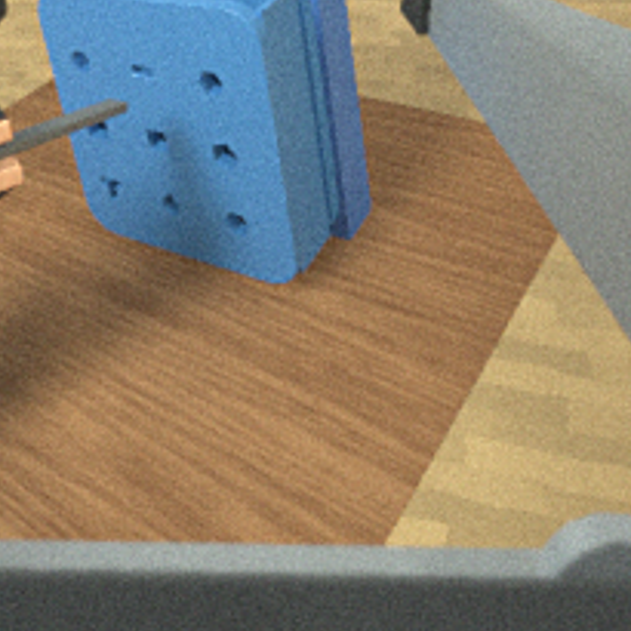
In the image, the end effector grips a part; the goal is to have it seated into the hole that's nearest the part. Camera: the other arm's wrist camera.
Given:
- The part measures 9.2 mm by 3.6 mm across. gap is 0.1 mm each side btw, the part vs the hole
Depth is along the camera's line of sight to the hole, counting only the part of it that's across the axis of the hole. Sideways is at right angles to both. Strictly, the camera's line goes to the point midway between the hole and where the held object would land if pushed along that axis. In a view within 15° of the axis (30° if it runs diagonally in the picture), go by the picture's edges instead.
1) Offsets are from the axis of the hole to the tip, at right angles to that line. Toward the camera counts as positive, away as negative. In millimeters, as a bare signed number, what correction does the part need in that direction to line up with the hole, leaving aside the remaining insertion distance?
-6.3
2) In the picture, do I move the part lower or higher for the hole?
Move it higher in the picture.
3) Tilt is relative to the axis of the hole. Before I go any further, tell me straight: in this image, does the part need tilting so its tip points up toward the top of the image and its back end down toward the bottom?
Yes
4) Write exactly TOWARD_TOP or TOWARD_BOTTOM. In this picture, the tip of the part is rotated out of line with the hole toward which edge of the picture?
TOWARD_BOTTOM
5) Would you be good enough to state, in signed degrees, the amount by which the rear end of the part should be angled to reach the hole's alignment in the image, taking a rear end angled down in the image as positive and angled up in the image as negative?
+13°
